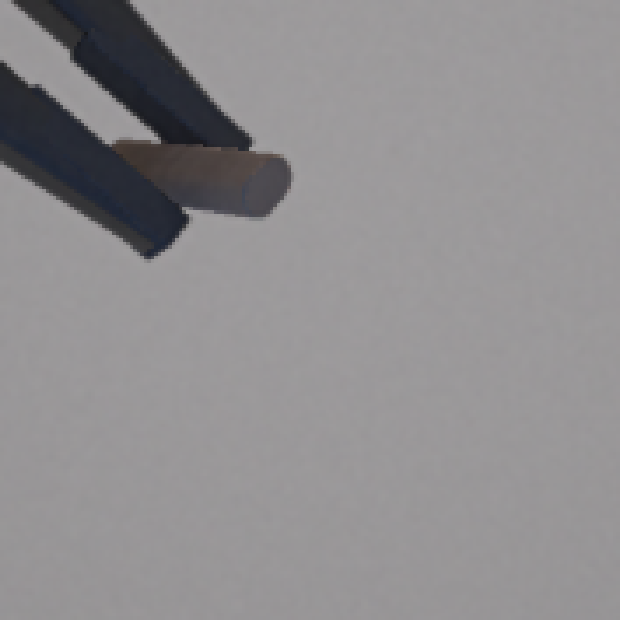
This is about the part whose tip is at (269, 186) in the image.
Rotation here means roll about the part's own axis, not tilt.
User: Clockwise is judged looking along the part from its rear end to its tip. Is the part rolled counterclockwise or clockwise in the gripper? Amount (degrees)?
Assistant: counterclockwise, 4.3°
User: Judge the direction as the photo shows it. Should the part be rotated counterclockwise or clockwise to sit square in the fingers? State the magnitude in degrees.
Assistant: counterclockwise, 4.3°
